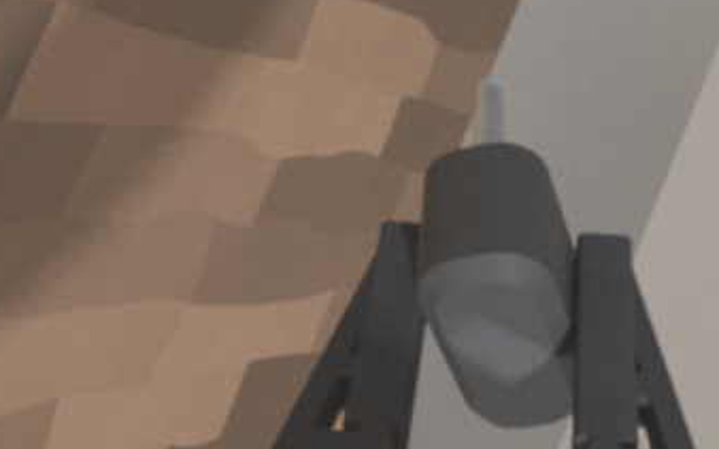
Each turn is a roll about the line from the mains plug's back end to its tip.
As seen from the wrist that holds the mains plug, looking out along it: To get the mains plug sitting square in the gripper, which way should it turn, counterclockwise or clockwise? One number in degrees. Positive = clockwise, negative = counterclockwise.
16
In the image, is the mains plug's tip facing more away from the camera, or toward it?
away
